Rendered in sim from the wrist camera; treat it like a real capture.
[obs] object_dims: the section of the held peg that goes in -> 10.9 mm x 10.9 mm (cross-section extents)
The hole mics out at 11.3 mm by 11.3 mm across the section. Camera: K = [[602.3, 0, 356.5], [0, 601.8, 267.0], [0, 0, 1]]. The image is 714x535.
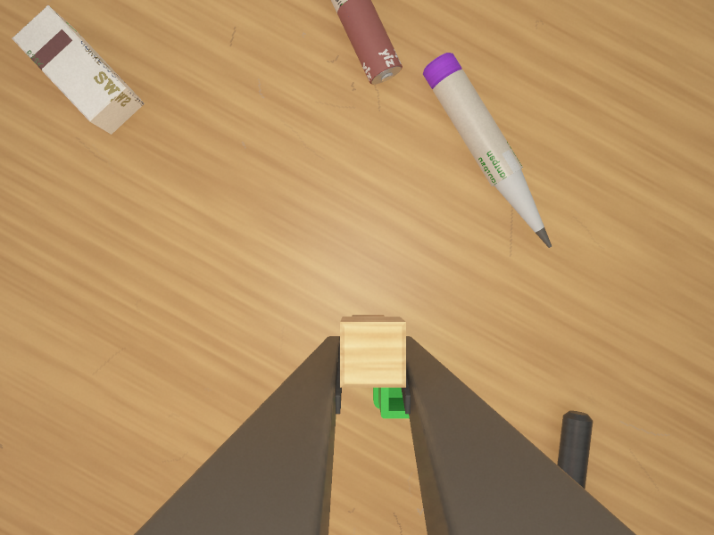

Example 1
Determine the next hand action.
Shift the held peg 13.3 mm right and 23.5 mm toward the bottom of the picture. Then slide it straight in.
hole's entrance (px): (404, 394)
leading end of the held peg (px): (367, 330)
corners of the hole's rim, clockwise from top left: (388, 379), (420, 379), (420, 410), (388, 410)
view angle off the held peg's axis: 5°
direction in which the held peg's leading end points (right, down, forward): [0.00, 0.02, 1.00]
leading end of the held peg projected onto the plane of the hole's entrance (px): (367, 329)
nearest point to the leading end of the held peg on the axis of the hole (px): (405, 397)
